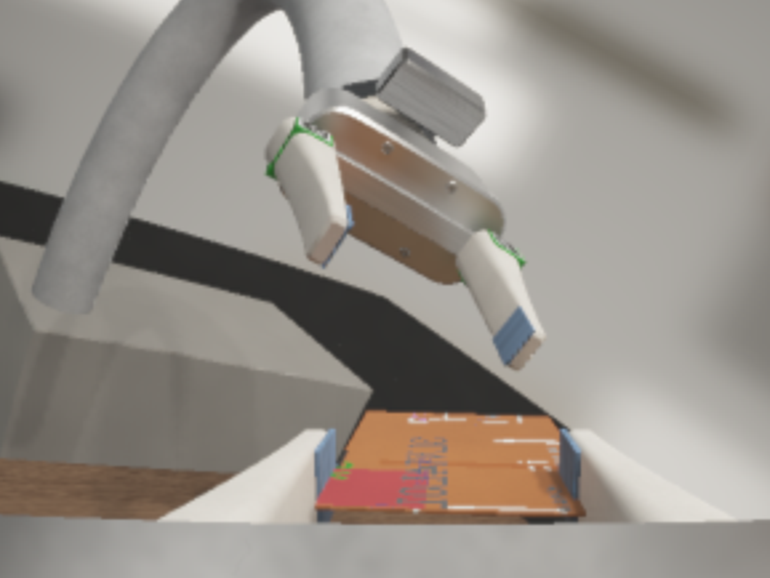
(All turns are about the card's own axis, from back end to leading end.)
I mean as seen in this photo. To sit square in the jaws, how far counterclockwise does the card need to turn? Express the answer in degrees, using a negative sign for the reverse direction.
1.8
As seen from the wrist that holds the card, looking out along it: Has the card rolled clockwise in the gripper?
yes
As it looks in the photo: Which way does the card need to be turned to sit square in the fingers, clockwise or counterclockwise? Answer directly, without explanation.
counterclockwise
